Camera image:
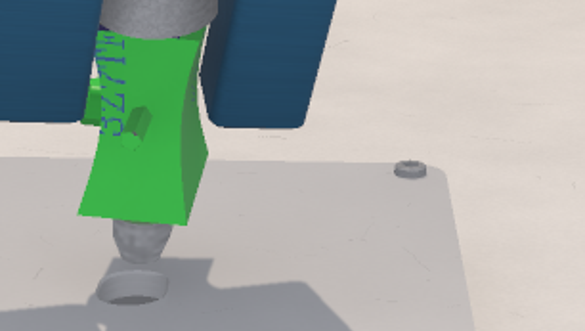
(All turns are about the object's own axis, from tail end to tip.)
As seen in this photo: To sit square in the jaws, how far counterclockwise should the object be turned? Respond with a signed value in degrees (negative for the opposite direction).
+17
